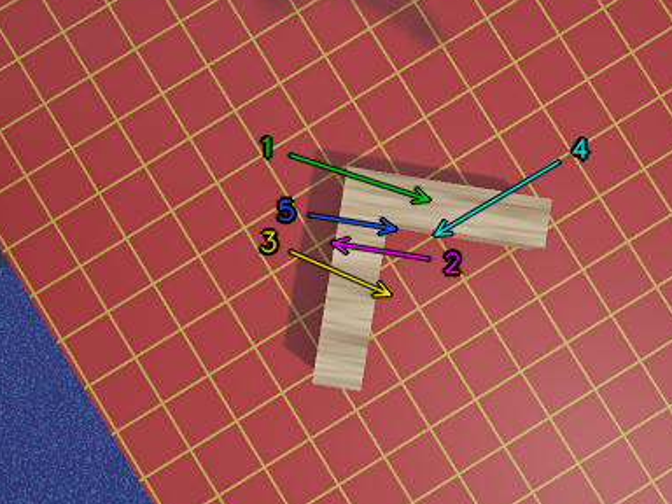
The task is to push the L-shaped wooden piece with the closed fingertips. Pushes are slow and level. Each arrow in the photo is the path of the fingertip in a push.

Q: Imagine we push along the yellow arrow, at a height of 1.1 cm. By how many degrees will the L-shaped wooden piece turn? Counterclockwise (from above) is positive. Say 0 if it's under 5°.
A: 23

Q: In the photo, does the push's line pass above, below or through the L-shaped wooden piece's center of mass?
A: Below it

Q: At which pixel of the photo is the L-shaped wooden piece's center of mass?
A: (400, 250)

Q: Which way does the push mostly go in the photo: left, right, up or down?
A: right

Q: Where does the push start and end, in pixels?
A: From (290, 251) to (389, 294)
